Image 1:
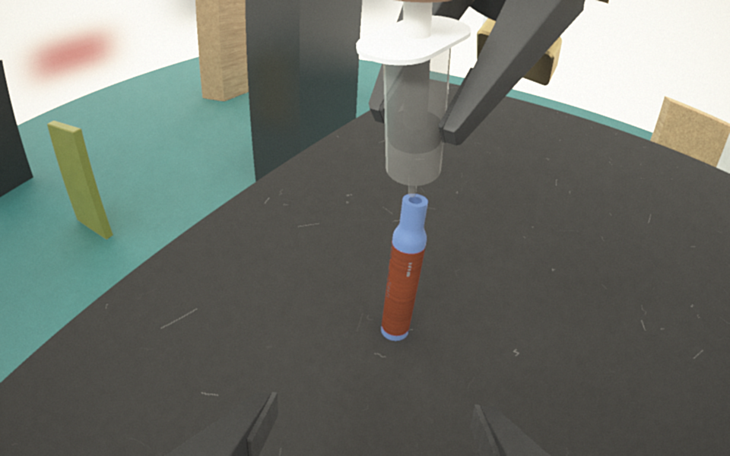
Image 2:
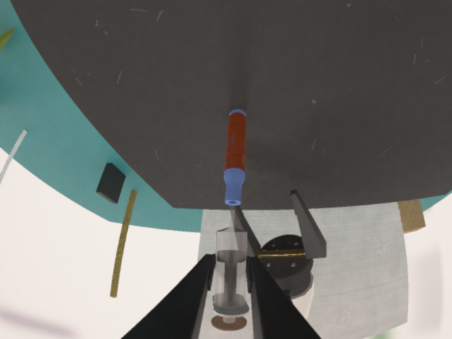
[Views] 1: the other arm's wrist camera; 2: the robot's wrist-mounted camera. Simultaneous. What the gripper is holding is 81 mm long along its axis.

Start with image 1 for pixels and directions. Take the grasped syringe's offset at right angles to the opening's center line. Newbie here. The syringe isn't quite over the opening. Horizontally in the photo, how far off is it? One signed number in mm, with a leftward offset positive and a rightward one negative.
+1.5 mm
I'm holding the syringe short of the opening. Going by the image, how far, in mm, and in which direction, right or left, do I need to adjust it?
1.5 mm, right
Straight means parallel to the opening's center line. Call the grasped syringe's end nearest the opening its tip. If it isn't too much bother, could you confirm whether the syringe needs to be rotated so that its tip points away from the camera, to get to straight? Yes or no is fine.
No
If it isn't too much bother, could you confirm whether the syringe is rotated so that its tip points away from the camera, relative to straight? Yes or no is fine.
Yes
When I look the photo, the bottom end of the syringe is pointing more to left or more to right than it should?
right
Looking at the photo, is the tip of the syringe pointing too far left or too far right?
It's pointing too far right.
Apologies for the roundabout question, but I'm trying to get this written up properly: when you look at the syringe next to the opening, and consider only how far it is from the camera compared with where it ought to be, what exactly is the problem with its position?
It's too close to the camera
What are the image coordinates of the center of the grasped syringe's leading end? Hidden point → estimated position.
(412, 194)
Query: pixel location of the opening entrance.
(415, 200)
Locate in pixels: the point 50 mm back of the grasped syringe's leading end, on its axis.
(416, 80)
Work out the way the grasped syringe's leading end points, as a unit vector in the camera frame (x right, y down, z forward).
[0.05, 0.66, 0.75]
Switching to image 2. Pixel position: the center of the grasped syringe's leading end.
(232, 210)
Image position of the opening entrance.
(232, 202)
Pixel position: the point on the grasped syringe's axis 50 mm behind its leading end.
(230, 283)
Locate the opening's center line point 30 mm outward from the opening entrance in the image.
(229, 248)
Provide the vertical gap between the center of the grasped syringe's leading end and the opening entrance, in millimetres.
4.1 mm
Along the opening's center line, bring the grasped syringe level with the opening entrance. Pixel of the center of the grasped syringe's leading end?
(232, 204)
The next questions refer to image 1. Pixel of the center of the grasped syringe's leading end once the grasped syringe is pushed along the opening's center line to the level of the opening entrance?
(411, 203)
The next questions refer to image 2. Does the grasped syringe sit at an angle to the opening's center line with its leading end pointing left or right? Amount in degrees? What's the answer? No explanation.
Left, 2°
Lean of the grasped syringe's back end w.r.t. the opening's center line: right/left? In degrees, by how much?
Right, 2°
